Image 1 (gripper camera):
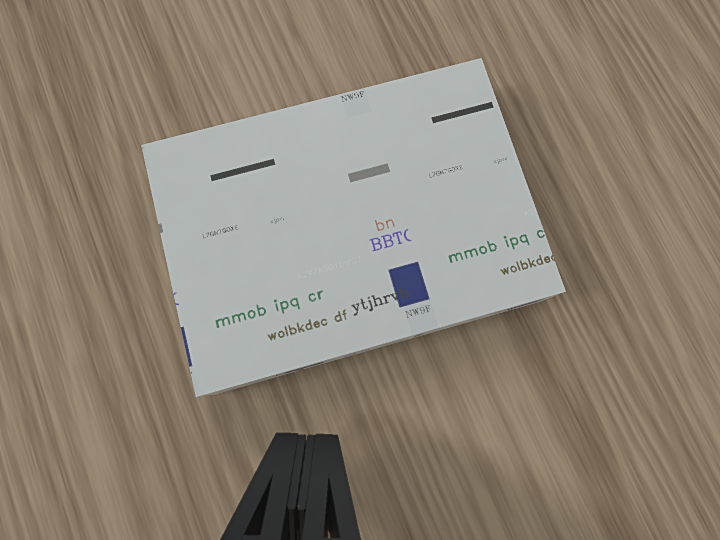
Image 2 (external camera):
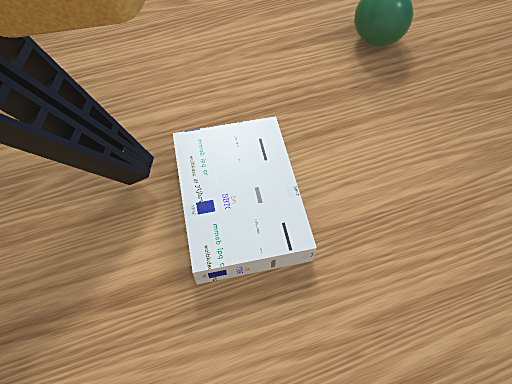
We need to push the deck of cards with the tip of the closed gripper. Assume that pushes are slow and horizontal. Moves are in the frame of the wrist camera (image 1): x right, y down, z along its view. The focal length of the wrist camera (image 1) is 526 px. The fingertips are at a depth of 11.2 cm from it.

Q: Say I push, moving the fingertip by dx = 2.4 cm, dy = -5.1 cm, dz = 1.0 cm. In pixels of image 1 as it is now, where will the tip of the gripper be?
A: [416, 223]

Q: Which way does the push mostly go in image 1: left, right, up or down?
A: up

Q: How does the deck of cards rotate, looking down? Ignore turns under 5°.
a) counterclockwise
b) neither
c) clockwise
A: a
